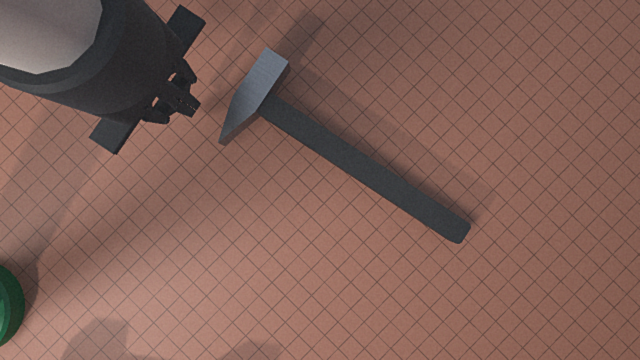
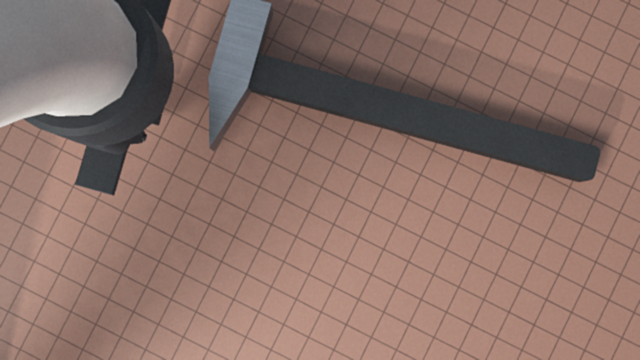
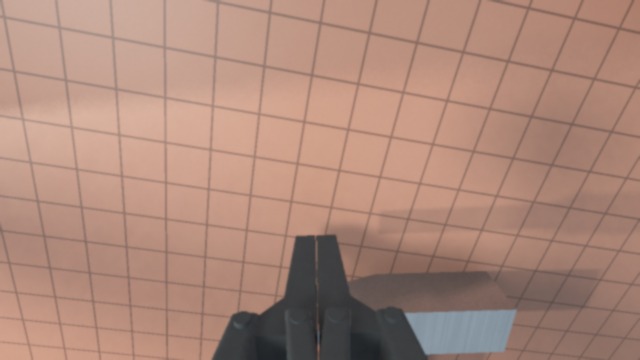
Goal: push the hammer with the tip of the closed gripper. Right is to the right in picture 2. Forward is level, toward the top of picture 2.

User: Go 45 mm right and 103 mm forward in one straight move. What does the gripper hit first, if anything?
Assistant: Nothing
